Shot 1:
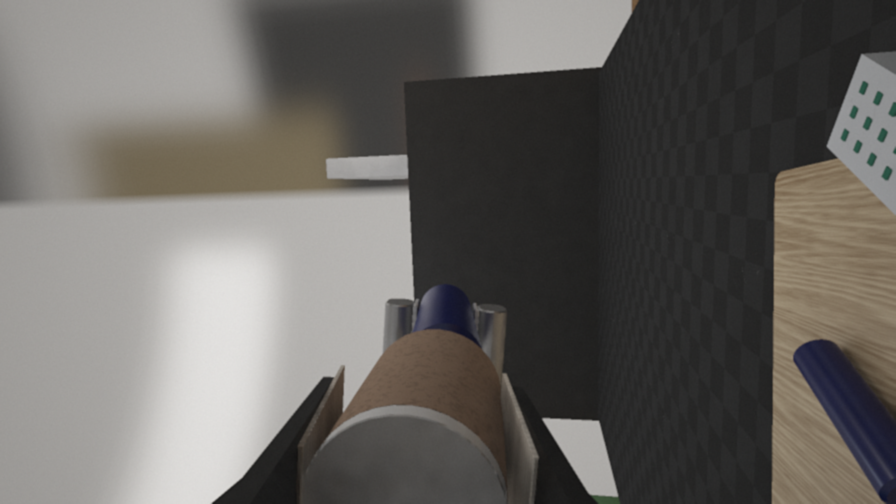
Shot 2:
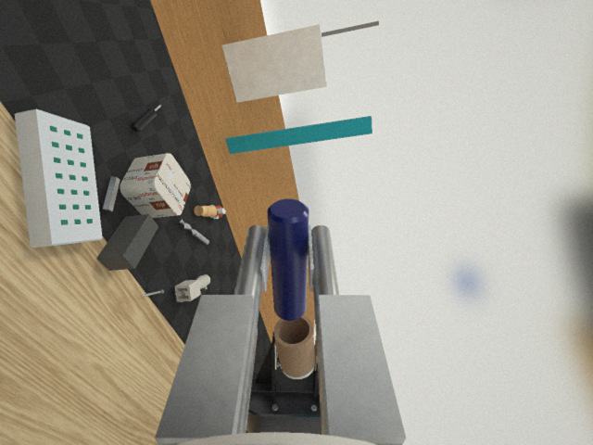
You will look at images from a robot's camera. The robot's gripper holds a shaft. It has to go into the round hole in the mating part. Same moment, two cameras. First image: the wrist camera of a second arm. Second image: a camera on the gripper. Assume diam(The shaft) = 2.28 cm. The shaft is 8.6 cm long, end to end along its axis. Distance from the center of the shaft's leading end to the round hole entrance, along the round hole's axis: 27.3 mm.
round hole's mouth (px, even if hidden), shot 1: [435, 393]
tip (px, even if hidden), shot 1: [444, 364]
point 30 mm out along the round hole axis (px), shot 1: [446, 352]
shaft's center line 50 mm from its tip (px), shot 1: [445, 325]
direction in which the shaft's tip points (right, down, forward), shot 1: [0.00, 0.07, -1.00]
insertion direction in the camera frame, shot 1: [-0.08, 0.12, -0.99]
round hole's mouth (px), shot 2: [293, 329]
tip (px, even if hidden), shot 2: [290, 308]
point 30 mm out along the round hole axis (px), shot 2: [289, 303]
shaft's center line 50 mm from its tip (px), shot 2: [289, 257]
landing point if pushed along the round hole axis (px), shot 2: [293, 332]
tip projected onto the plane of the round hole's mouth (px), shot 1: [434, 404]
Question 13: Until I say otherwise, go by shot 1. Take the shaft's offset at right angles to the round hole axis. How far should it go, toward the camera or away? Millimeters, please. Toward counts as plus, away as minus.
+2.6 mm
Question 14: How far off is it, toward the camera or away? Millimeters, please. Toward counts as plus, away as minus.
-2.6 mm
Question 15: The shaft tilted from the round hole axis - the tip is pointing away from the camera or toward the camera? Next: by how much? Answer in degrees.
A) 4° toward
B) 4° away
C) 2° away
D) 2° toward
A
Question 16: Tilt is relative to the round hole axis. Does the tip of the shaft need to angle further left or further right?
Further left
